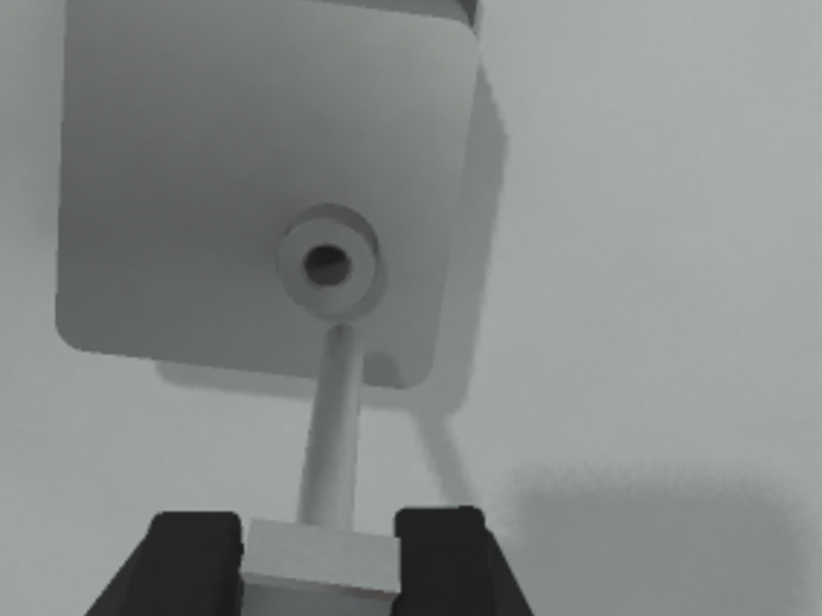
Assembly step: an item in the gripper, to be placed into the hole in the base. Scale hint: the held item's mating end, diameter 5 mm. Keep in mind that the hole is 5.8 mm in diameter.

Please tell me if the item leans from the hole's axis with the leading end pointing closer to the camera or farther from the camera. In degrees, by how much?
farther, 3 deg

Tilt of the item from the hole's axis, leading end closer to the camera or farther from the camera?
farther

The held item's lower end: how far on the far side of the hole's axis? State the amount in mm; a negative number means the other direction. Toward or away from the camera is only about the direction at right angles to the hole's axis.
4.5

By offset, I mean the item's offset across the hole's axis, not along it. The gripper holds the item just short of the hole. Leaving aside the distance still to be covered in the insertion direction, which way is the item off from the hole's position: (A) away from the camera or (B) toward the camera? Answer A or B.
A

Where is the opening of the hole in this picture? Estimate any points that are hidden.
(326, 267)

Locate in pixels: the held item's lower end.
(343, 341)

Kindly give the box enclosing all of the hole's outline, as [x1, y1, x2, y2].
[304, 246, 348, 288]

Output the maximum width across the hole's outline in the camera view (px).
44 px

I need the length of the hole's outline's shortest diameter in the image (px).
41 px

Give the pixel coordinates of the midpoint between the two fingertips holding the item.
(320, 564)

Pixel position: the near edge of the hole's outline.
(329, 247)

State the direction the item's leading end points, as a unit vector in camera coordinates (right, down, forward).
[-0.01, -0.28, 0.96]

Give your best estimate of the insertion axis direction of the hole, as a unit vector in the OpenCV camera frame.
[0.00, -0.33, 0.95]

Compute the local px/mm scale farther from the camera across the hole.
7.2

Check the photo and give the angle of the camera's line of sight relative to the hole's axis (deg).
20 deg

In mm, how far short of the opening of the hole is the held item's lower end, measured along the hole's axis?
12.9 mm

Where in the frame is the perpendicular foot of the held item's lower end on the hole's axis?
(320, 303)

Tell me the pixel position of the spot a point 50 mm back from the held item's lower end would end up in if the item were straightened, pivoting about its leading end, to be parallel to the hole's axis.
(313, 585)
